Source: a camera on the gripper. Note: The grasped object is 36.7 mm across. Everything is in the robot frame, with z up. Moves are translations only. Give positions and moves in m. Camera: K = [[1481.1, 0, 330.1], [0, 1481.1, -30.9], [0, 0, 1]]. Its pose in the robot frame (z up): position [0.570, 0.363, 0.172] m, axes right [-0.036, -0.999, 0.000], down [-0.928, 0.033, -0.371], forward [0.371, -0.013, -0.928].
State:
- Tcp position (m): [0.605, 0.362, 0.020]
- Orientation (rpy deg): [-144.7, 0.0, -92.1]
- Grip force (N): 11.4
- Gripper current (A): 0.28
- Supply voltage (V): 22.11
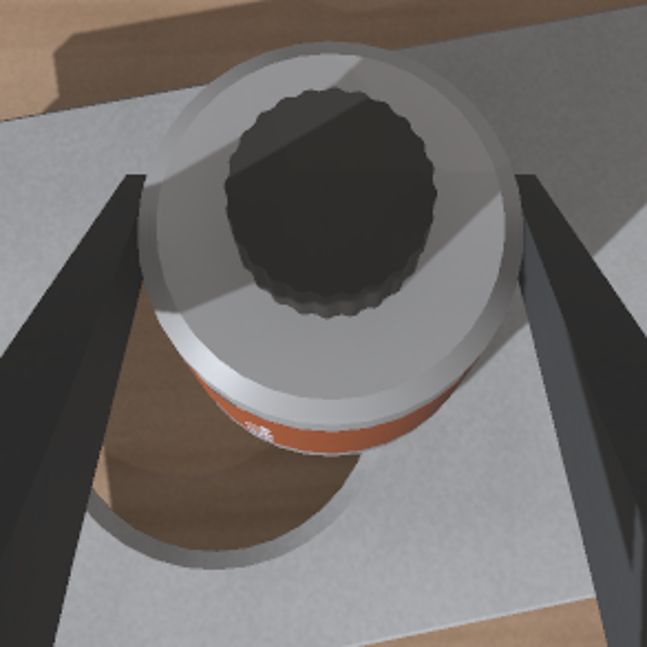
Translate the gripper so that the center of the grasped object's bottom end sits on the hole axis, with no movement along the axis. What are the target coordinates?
[0.596, 0.376, 0.020]
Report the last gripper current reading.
0.28 A
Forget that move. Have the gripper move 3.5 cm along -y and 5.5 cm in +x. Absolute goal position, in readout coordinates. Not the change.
[0.660, 0.327, 0.020]
